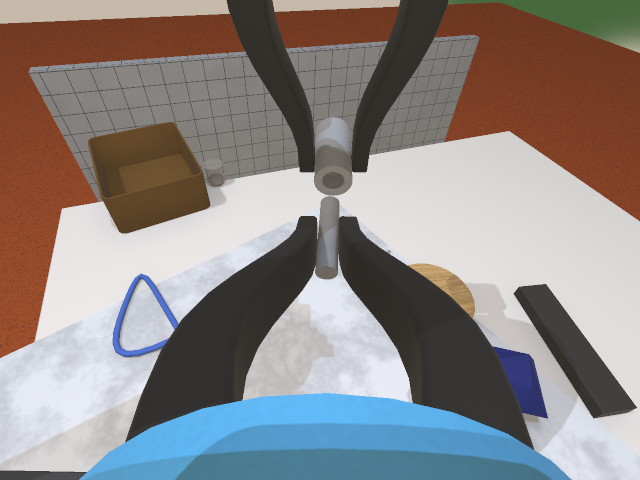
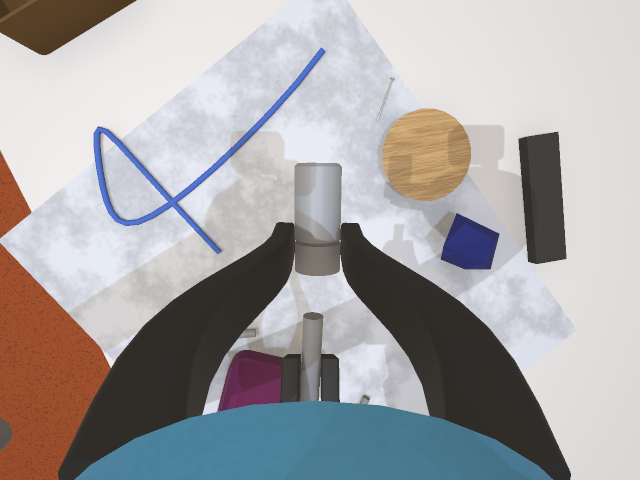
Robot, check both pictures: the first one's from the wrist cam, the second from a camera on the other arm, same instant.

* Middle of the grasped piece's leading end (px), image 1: x=330, y=203
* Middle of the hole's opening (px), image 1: x=333, y=181
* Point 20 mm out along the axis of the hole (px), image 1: x=333, y=208
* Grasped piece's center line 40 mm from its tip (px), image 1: x=326, y=271
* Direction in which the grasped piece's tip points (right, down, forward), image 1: [0.06, -0.75, 0.66]
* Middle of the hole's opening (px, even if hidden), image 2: x=317, y=269
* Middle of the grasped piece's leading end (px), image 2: x=313, y=315
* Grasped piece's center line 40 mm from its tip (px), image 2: x=309, y=397
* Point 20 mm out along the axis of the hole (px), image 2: x=317, y=311
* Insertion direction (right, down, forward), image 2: [0.01, -0.98, -0.19]
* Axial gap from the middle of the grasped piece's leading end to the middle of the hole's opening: 20.5 mm
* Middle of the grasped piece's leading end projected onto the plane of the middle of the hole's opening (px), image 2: x=313, y=272
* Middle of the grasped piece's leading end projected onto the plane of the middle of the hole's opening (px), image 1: x=330, y=175
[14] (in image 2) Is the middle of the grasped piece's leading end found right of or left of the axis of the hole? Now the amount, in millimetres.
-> Left, 1.7 mm
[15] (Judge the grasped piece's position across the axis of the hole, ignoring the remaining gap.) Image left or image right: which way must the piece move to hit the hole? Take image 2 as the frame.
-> Image right
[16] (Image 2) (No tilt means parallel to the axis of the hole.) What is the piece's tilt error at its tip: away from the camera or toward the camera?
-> The tip is off by 2° away from the camera.
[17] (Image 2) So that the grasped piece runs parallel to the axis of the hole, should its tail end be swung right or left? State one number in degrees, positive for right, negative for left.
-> +2
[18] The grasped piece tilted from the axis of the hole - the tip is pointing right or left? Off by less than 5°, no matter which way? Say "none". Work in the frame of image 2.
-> none
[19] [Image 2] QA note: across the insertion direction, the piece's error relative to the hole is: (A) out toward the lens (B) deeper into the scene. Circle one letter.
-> A
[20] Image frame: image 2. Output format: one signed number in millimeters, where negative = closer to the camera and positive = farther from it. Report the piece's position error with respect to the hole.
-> -4.0
